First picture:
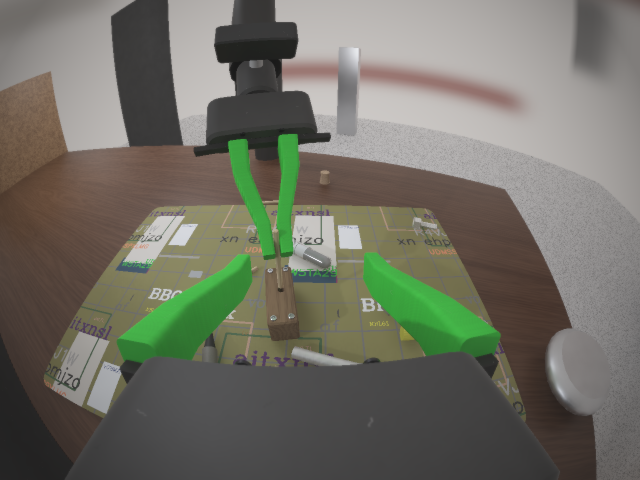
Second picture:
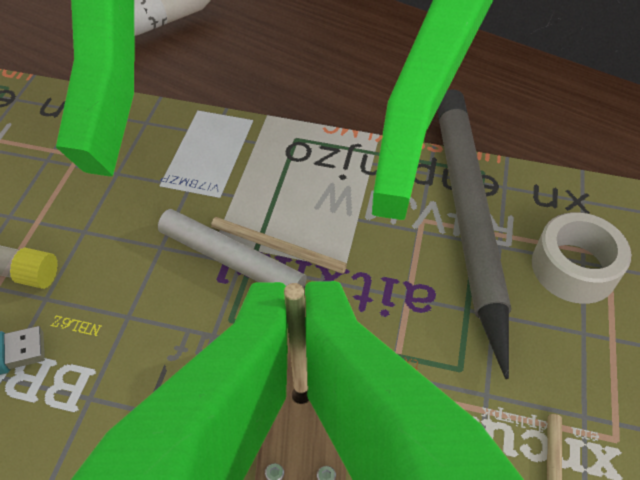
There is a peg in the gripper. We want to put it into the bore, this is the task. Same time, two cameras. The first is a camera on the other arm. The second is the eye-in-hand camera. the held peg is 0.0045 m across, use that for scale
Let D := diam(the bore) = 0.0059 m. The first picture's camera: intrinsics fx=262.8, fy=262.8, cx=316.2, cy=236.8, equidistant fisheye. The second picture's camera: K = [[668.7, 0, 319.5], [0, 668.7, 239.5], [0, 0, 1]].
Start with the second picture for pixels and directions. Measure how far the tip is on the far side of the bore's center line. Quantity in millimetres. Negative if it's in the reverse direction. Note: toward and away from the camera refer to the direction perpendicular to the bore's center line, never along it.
0.7

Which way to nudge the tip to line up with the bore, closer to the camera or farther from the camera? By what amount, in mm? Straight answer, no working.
Closer, 0.7 mm

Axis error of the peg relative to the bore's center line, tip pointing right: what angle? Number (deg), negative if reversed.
1

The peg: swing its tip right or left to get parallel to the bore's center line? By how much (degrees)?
Left, 1°

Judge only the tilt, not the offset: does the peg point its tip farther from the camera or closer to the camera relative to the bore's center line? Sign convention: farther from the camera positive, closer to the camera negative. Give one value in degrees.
4

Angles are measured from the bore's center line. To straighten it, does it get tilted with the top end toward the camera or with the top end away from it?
Top away
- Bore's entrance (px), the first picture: [281, 289]
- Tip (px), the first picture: [280, 286]
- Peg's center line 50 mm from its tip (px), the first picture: [276, 238]
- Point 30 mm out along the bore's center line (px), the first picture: [277, 264]
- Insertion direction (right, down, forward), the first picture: [-0.01, 0.80, 0.60]
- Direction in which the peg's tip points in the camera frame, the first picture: [-0.01, 0.84, 0.55]
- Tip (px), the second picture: [301, 385]
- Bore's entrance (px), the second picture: [301, 394]
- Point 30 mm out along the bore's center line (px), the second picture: [300, 346]
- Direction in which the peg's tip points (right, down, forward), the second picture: [0.01, 0.55, 0.83]
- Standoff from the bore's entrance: 4.3 mm
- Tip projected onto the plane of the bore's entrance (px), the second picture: [301, 391]
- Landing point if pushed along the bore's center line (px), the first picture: [281, 290]
